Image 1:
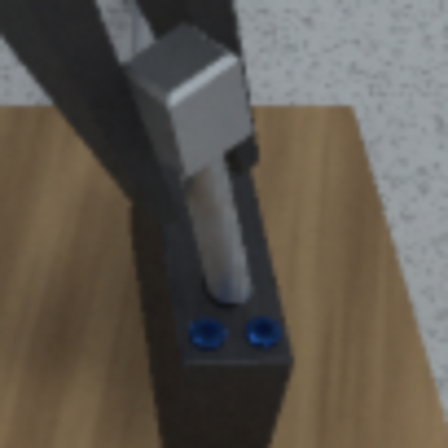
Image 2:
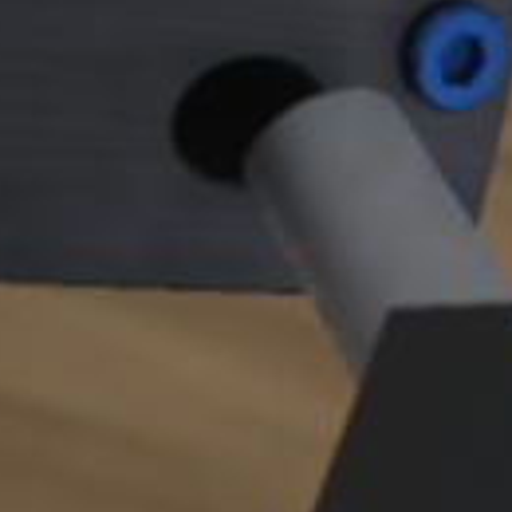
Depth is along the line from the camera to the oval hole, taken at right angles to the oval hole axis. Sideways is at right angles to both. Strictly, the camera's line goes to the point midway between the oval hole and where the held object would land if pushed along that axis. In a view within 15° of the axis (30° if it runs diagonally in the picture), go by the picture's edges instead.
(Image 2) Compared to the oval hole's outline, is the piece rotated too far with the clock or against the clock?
against
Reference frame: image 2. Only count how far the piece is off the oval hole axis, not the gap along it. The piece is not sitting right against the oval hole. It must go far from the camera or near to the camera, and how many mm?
Near to the camera, by 2.3 mm.
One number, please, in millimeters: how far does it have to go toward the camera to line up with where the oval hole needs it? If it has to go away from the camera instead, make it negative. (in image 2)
+2.3 mm
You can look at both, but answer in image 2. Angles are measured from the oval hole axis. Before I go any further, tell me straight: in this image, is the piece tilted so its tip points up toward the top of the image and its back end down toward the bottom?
Yes
